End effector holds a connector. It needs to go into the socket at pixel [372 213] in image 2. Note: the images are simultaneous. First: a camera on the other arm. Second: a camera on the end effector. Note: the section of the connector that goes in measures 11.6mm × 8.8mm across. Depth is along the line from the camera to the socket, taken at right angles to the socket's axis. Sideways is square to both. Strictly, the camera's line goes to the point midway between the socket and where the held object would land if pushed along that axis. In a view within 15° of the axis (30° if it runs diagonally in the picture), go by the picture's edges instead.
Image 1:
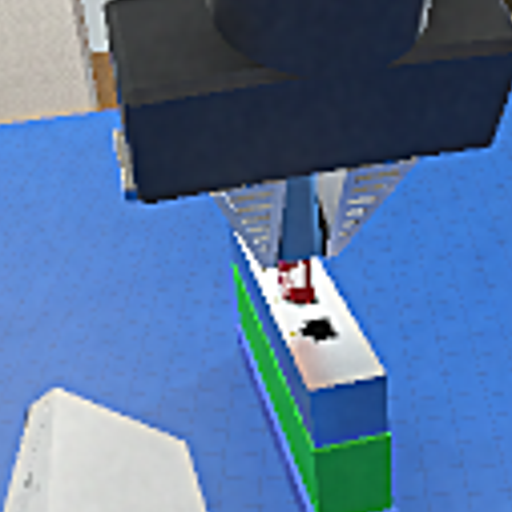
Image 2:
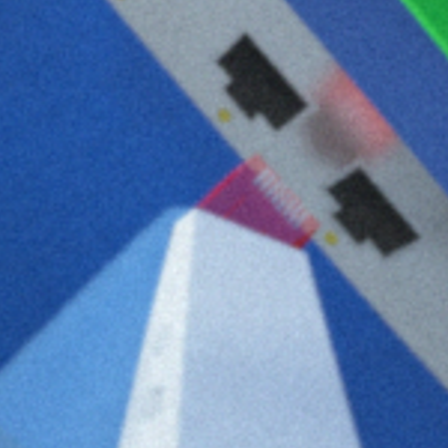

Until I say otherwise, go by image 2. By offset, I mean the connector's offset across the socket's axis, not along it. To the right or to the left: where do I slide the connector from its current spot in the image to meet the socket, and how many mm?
To the right, 11 mm
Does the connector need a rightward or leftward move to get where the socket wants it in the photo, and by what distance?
Rightward, 11 mm
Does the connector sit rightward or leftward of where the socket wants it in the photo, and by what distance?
Leftward, 11 mm
